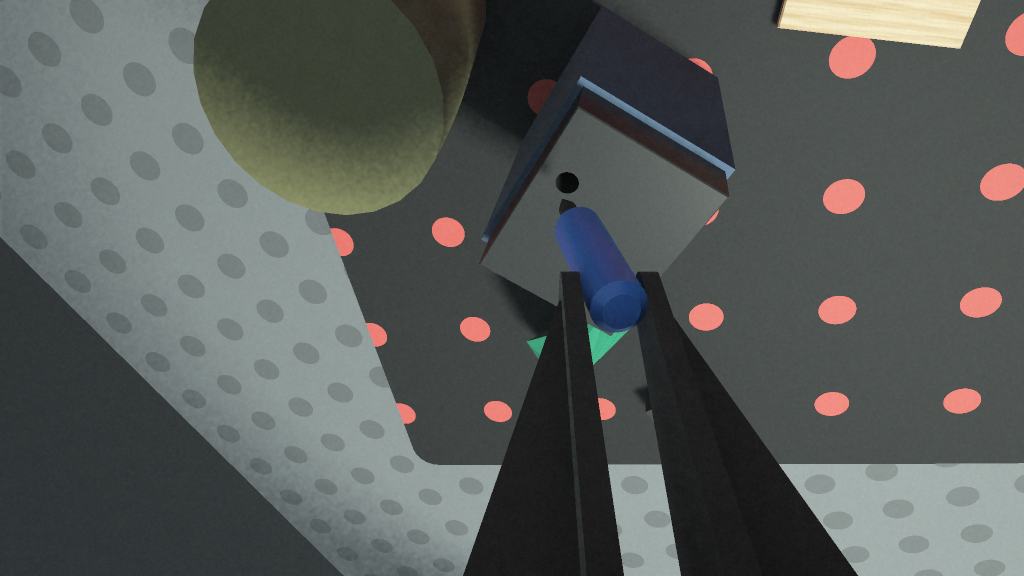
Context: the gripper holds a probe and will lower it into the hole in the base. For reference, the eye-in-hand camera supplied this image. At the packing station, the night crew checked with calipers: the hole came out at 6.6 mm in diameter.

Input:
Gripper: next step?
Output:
Swing the probe's tail end 15° left and 11° away from the camera, pivoting on its tip. Then push it straight in.
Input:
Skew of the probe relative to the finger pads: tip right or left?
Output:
left
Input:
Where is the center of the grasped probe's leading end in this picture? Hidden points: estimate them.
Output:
(562, 200)
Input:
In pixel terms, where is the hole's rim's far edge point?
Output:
(564, 193)
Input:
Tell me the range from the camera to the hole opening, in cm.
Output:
20.1 cm
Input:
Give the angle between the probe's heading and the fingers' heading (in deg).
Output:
13
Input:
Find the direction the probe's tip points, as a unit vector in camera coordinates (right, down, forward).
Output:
[-0.12, -0.45, 0.88]
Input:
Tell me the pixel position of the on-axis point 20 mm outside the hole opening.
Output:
(558, 217)
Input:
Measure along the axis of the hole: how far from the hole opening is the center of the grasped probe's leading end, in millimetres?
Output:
10 mm
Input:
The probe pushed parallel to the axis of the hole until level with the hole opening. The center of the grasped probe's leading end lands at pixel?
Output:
(567, 183)
